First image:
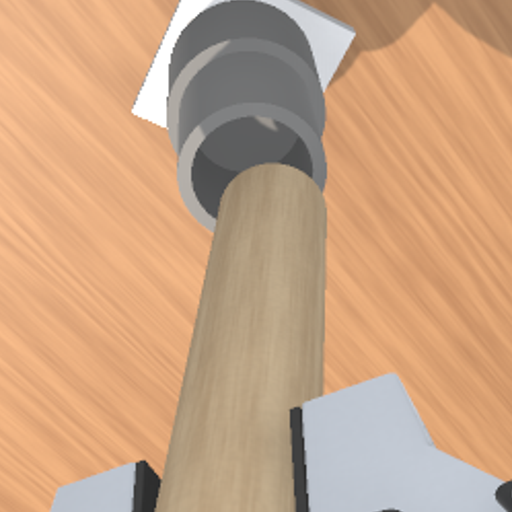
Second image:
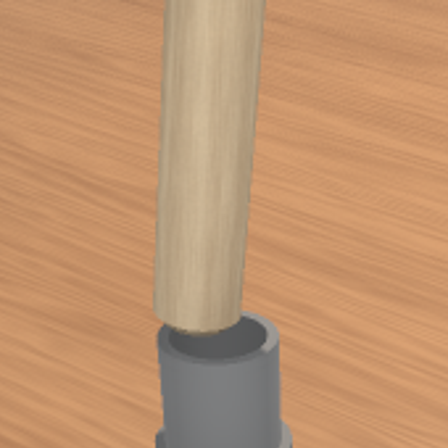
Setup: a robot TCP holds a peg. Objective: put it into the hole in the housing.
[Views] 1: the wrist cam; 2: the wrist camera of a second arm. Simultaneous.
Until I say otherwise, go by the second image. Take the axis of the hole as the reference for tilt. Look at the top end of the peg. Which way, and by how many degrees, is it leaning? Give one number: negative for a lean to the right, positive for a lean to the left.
-6°

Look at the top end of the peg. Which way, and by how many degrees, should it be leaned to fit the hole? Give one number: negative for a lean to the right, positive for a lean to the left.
+6°

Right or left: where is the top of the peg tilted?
right

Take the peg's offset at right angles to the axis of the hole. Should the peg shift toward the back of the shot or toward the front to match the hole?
Toward the front

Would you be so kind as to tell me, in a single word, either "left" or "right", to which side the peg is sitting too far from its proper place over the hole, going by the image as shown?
left

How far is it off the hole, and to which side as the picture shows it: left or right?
3.7 mm to the left
